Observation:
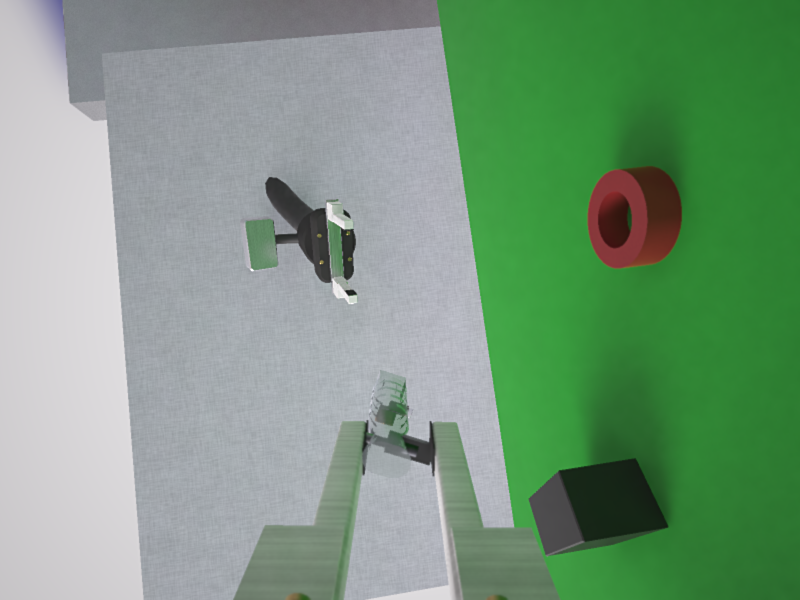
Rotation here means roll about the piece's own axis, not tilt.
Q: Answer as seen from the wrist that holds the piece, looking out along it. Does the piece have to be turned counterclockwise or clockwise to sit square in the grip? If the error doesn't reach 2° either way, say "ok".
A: counterclockwise
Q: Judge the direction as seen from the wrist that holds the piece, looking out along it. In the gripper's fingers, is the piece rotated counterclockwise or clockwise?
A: clockwise
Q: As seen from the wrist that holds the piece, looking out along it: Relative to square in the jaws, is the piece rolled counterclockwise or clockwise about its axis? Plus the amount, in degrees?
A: clockwise, 18°
